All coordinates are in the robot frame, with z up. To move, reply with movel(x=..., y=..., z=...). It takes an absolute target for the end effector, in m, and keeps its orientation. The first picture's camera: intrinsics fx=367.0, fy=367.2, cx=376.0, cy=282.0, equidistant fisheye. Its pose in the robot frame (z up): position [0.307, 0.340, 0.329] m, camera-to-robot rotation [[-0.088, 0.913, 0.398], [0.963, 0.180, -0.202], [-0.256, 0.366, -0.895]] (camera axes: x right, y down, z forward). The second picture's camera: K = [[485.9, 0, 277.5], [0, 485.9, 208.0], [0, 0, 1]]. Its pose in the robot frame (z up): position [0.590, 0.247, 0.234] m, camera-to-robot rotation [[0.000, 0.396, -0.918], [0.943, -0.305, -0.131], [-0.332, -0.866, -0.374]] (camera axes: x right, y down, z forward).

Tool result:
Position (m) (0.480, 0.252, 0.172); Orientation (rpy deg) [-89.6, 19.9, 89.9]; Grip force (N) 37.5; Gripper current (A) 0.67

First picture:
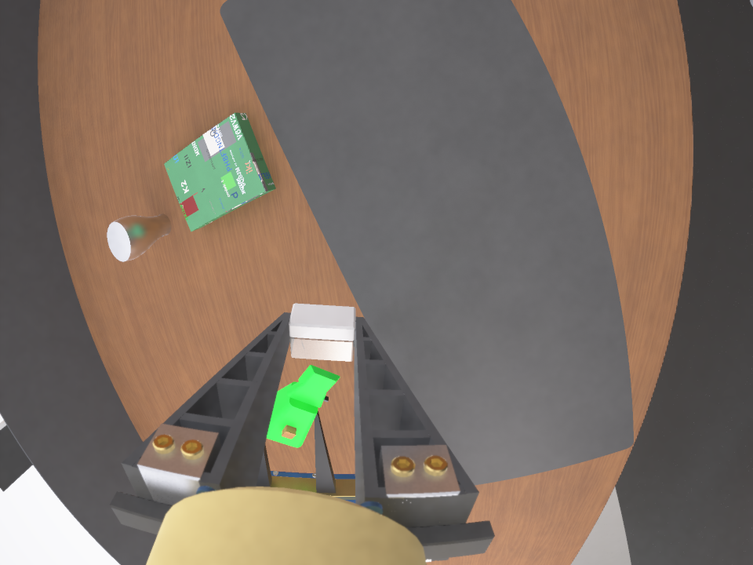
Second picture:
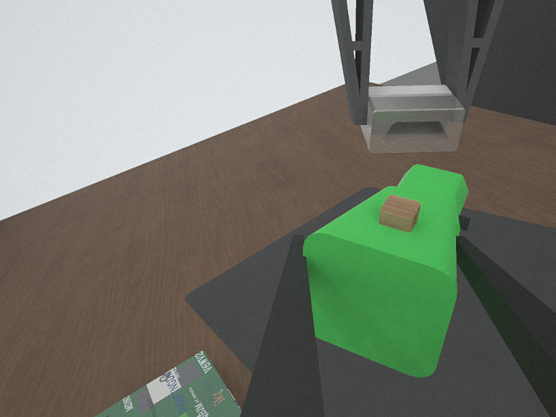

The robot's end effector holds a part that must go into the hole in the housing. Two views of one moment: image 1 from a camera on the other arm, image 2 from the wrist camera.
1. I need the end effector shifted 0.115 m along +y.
movel(x=0.480, y=0.367, z=0.172)
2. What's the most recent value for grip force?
37.5 N
